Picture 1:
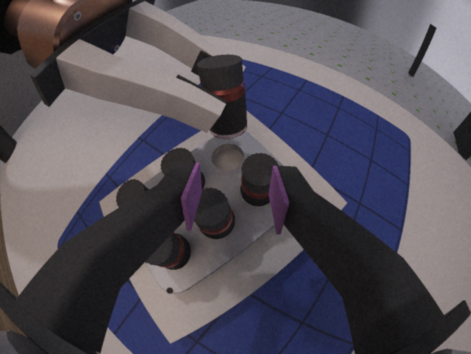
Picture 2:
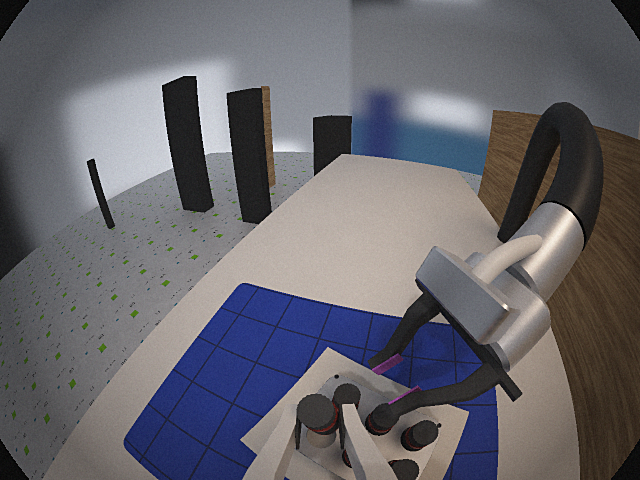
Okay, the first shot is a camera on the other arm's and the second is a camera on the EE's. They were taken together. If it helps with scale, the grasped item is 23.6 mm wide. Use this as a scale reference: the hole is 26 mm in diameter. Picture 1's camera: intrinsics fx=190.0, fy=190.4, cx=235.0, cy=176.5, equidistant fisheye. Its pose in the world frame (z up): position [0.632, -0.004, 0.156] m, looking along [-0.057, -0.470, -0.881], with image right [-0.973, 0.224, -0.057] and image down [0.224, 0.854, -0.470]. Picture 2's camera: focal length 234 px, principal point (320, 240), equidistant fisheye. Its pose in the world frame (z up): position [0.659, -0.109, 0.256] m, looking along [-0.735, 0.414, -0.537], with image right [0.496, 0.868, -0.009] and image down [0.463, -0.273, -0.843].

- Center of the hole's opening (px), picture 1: (227, 156)
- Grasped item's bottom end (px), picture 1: (228, 129)
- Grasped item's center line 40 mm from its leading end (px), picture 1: (220, 69)
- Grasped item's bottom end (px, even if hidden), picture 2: (325, 421)
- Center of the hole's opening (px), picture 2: (321, 435)
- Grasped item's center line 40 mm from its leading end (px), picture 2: (316, 411)
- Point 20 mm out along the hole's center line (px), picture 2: (321, 431)
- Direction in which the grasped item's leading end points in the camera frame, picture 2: [0.15, 0.79, 0.59]
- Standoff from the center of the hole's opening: 36 mm
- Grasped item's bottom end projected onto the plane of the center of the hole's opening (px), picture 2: (324, 429)
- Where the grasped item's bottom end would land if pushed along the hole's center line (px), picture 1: (232, 160)
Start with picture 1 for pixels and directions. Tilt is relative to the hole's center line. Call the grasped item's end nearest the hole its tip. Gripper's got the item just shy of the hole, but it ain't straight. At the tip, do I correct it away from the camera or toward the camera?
Away
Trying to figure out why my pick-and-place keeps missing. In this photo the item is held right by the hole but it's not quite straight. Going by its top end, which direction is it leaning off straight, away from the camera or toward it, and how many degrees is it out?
Away from the camera, 9°
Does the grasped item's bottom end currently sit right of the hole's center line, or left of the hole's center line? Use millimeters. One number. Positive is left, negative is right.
-3
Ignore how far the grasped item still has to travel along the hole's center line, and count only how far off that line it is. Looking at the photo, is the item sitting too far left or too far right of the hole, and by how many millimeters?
Too far right, 3 mm
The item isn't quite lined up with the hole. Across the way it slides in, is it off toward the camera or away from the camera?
toward
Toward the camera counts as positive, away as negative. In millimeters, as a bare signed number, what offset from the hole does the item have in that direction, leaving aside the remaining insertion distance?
5
